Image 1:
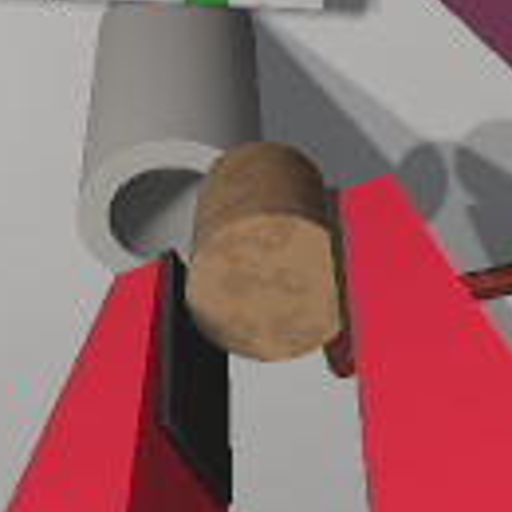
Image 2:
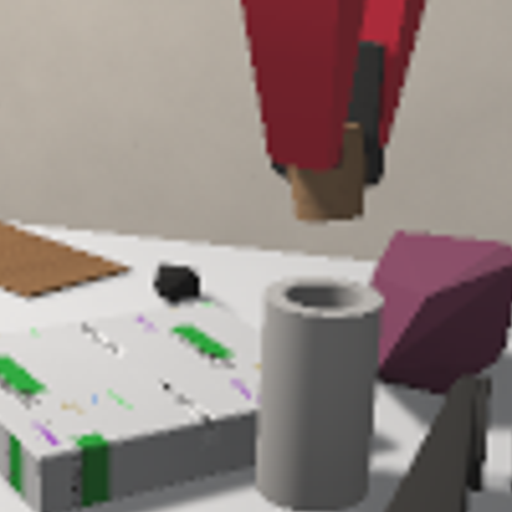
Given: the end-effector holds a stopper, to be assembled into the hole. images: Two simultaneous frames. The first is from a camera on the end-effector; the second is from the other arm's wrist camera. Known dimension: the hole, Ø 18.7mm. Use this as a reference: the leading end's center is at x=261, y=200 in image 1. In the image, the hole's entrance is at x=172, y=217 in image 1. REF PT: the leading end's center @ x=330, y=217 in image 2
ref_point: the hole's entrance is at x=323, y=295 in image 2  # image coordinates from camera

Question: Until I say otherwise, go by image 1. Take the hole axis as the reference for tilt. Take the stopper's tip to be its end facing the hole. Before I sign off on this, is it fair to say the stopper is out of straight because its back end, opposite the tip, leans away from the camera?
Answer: No
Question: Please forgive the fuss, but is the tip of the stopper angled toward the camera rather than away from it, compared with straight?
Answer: No
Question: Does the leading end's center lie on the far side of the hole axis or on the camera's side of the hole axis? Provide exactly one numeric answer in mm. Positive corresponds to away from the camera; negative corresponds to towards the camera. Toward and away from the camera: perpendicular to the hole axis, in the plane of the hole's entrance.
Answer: -14.0
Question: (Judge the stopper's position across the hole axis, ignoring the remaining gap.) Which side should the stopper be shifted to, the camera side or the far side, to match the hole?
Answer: The far side, 14.0 mm.
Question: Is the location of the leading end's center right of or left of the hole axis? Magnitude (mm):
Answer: right, 12.3 mm
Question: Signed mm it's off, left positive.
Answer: -12.3 mm
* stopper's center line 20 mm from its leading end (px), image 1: x=269, y=280
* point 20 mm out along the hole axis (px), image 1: x=169, y=315
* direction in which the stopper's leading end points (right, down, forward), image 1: [0.00, -0.37, 0.93]
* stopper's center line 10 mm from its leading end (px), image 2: x=327, y=175
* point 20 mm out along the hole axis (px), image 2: x=328, y=213
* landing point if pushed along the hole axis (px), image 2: x=326, y=271
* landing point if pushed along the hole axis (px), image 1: x=257, y=137
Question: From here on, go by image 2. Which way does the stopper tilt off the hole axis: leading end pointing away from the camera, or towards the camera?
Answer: towards
